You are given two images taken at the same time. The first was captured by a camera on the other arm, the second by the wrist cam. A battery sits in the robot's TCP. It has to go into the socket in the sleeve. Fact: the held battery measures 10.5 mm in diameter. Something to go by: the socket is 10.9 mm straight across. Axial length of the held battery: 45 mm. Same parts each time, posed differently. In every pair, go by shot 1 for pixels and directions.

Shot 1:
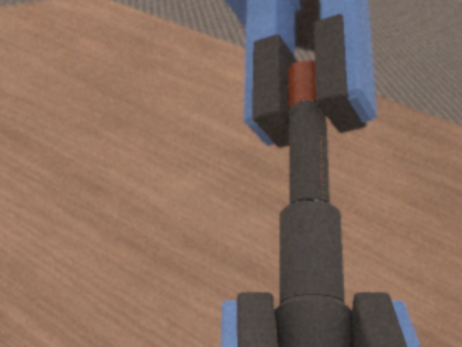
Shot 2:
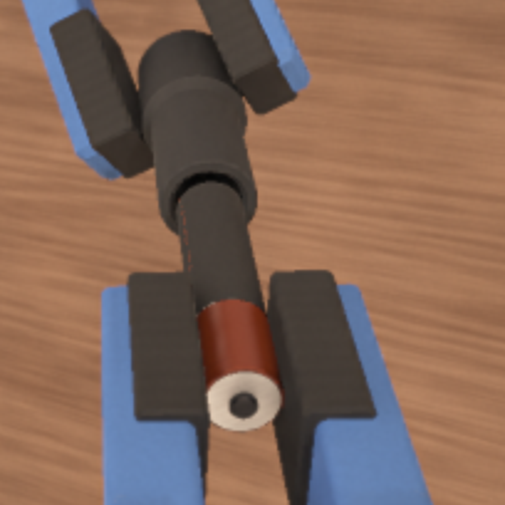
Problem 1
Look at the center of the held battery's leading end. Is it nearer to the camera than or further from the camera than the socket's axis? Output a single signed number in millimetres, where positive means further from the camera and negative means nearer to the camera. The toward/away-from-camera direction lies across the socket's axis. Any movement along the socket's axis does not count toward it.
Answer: 0
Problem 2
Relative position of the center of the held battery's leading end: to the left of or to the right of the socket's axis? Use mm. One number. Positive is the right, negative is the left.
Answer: 0
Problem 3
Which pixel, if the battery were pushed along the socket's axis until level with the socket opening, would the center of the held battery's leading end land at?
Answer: (309, 213)

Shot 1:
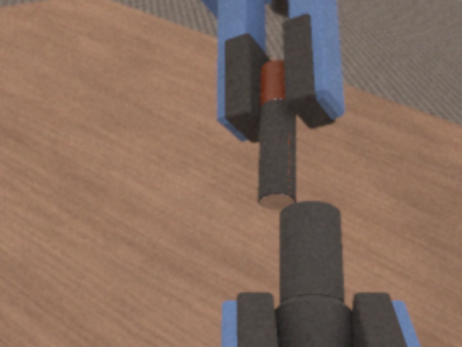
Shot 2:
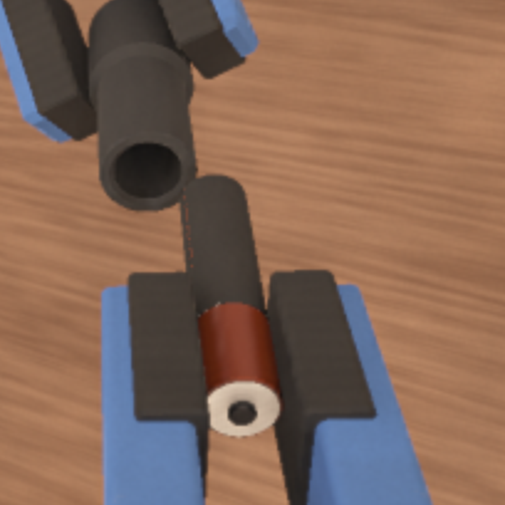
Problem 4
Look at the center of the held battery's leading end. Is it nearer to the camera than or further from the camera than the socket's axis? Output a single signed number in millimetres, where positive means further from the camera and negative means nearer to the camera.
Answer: 5
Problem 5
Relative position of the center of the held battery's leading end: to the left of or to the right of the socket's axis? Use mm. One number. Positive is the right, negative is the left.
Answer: -9
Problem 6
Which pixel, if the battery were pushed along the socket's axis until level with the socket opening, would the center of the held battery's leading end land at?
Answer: (277, 221)

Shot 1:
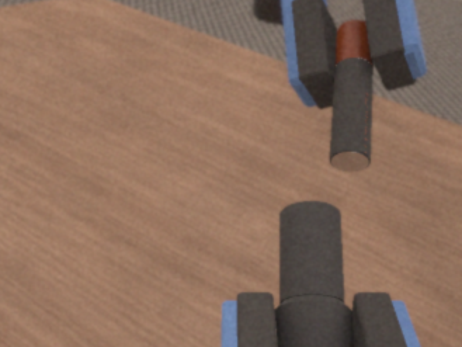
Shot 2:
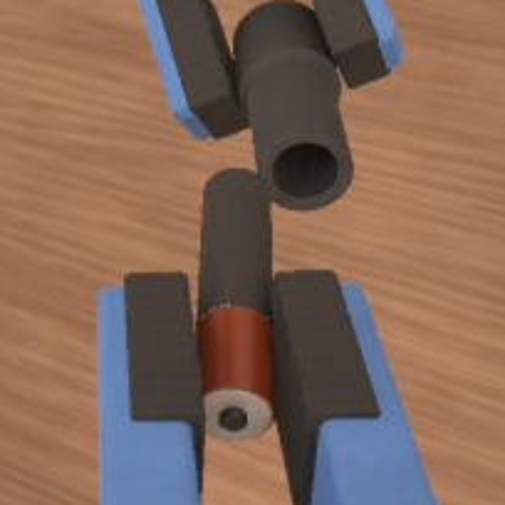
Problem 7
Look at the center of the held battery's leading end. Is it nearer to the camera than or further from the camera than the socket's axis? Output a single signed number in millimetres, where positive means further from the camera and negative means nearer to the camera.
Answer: -7
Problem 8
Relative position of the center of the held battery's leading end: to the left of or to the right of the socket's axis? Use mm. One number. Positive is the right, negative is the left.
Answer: 11
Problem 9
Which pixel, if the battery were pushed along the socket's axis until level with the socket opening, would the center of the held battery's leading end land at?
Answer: (351, 200)
